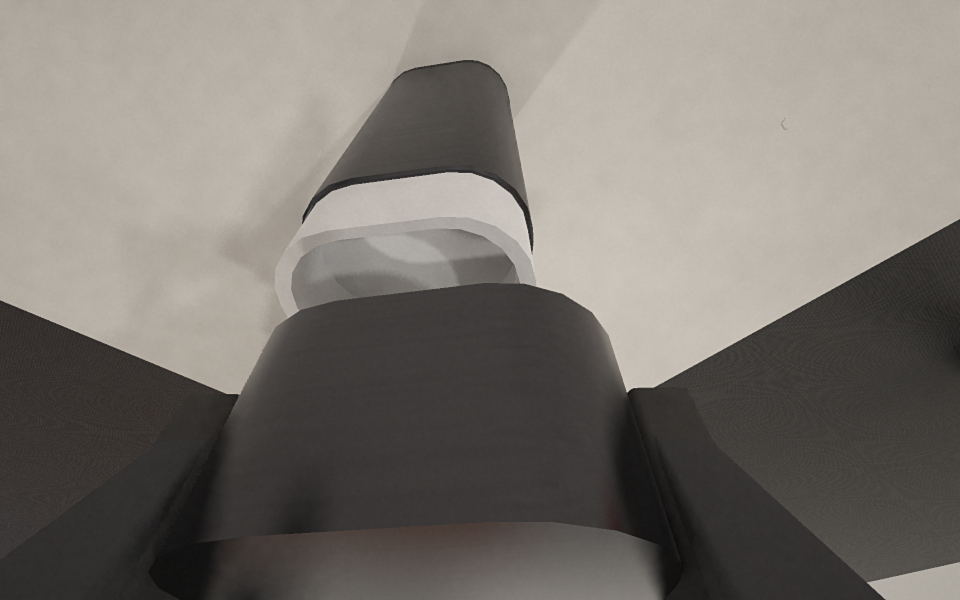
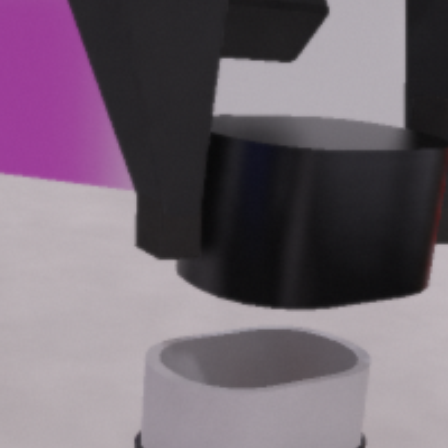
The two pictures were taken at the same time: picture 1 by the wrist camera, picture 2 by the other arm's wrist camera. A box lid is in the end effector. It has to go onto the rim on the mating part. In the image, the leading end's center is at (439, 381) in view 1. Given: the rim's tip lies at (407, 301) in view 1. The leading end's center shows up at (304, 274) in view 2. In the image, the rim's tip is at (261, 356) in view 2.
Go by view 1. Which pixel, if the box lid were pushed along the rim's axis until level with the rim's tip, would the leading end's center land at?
(446, 309)

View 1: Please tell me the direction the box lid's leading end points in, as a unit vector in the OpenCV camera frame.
[0.00, -0.68, 0.73]

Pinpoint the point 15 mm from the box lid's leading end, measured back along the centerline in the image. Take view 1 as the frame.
(431, 467)

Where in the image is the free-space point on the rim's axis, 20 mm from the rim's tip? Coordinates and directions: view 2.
(269, 265)

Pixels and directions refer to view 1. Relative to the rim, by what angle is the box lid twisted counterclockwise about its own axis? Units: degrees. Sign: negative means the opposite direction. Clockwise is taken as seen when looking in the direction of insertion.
1

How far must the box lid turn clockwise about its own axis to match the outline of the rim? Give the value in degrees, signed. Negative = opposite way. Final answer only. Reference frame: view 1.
1

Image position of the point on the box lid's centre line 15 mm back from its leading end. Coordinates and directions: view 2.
(313, 204)

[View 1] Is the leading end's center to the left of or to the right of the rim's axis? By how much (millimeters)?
7.8 mm right

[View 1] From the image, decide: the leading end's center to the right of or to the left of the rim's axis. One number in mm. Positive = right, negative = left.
7.8

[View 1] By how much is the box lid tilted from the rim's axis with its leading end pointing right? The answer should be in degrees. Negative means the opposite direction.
-1

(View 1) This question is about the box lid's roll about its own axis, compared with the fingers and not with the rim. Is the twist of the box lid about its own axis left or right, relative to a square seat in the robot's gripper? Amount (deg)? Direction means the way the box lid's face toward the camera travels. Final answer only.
7 degrees left

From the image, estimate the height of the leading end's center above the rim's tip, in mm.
18.2

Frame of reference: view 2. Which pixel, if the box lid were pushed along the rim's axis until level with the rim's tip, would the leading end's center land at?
(296, 356)

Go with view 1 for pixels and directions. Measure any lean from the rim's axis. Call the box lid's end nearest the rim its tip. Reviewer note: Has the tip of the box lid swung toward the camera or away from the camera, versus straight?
The tip has swung 2° toward the camera.
